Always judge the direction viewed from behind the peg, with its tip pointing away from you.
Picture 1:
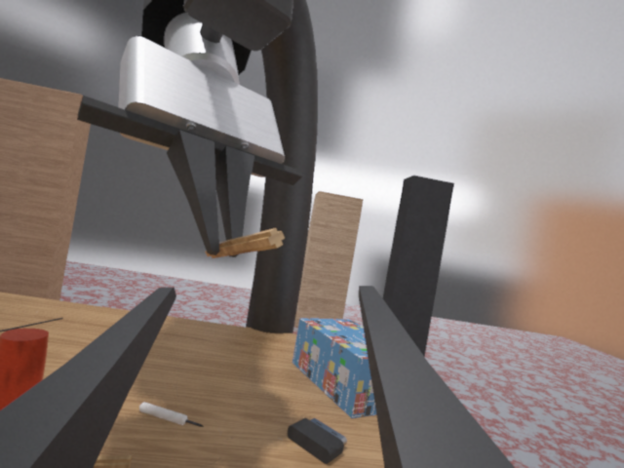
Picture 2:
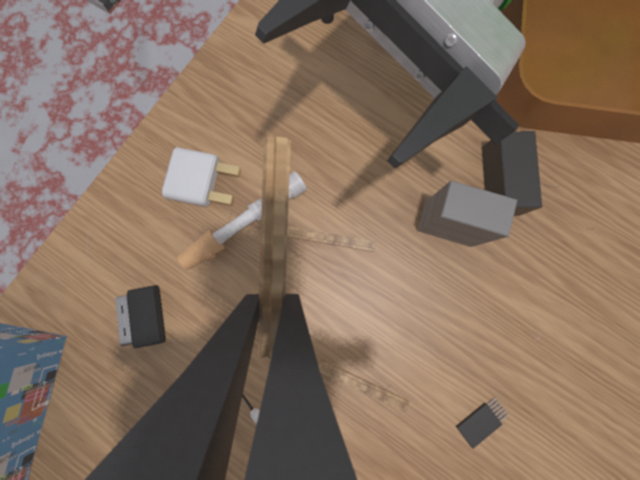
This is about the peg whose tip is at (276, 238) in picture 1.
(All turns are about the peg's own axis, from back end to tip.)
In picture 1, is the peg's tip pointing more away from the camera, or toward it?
toward

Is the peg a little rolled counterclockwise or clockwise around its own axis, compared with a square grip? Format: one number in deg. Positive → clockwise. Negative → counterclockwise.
31
